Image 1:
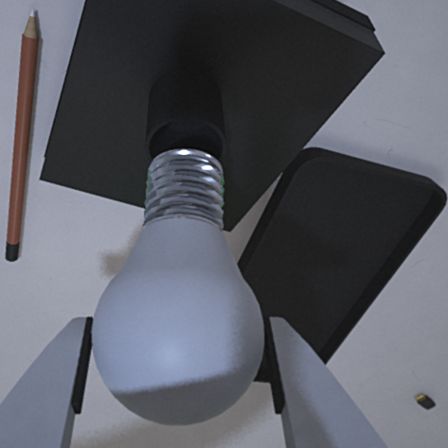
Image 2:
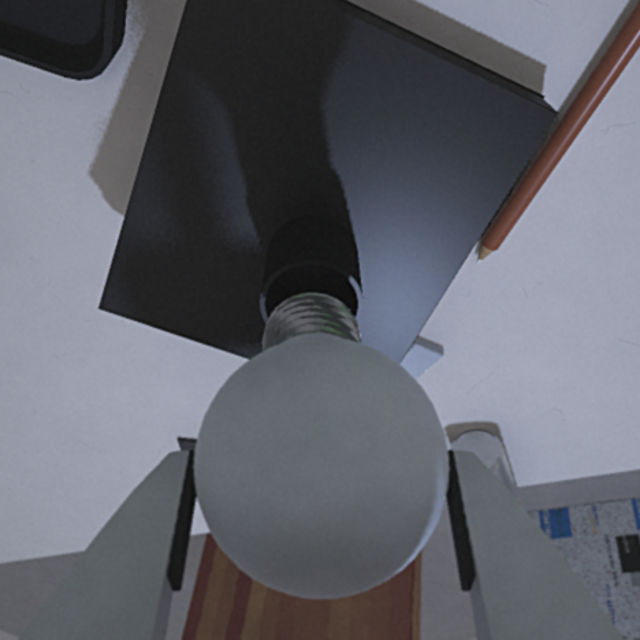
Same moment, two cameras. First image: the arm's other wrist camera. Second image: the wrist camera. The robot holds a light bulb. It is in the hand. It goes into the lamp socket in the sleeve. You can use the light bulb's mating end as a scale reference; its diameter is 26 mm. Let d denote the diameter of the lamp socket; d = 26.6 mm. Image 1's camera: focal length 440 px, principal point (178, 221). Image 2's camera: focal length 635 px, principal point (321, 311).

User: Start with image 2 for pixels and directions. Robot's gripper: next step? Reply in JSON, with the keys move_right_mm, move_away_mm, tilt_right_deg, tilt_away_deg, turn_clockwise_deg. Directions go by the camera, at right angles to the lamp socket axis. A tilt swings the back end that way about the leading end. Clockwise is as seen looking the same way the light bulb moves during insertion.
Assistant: {"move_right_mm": -0.1, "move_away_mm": -1.4, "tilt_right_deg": -3, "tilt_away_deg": 10, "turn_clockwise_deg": 0}
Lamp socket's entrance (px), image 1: (185, 149)
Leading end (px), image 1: (185, 170)
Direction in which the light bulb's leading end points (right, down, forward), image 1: [0.05, -0.87, 0.49]
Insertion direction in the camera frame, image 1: [0.00, -0.78, 0.63]
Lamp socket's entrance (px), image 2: (311, 305)
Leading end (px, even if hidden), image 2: (311, 334)
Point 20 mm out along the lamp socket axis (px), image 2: (310, 347)
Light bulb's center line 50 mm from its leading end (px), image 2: (320, 445)
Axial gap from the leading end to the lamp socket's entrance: 12 mm
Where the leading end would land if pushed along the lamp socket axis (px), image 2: (311, 309)
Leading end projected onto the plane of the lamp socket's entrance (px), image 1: (185, 146)
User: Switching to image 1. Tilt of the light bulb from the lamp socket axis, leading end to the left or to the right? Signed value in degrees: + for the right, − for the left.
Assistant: 3
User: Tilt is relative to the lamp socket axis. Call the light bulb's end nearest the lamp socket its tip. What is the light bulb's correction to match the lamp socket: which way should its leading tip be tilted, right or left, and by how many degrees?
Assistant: Left, 3 degrees
